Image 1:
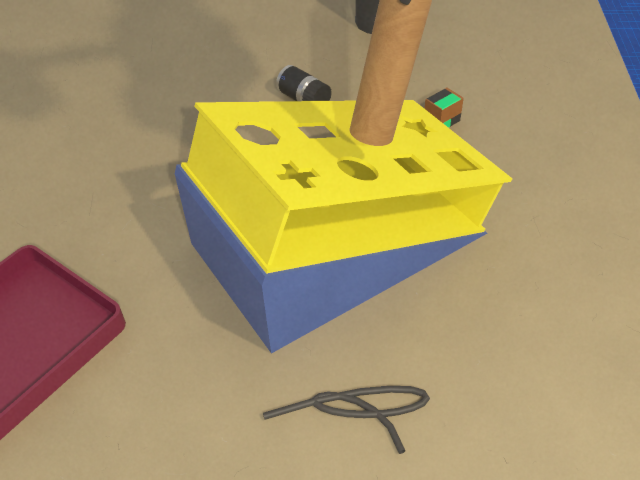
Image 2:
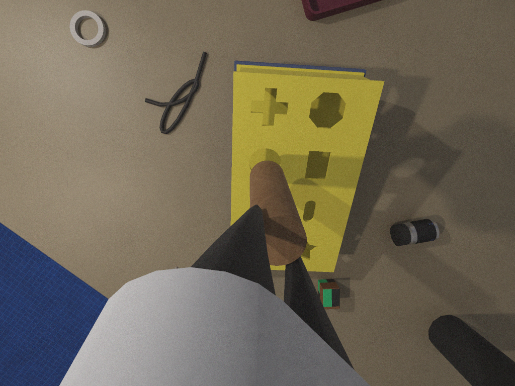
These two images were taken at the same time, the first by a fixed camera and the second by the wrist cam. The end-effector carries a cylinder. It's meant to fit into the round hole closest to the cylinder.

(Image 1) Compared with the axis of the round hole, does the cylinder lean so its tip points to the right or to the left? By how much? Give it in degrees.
6° right
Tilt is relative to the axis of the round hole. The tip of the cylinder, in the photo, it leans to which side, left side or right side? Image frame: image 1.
right
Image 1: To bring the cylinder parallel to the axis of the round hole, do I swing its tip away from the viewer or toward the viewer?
toward
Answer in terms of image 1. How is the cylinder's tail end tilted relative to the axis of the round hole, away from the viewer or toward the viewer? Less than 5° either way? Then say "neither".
toward
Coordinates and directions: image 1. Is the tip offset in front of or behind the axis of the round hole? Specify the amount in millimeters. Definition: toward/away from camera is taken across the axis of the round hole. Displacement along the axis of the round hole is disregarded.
1.1 mm behind
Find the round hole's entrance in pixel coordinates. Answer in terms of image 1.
[357, 168]
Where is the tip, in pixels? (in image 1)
[371, 133]
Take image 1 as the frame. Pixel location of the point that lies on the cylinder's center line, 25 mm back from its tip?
[380, 96]
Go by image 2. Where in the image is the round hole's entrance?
[265, 163]
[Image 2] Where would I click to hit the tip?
[266, 177]
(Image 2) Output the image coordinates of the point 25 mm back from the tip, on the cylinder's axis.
[268, 188]
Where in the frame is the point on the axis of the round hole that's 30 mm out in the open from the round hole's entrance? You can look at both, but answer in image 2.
[266, 179]
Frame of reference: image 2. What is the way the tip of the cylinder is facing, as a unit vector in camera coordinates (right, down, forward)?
[-0.03, -0.37, 0.93]
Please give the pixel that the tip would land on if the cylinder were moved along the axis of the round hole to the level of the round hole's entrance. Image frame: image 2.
[265, 164]
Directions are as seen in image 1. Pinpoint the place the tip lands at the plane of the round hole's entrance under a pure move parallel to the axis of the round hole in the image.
[358, 167]
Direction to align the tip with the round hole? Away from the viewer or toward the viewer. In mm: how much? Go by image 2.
1.0 mm toward
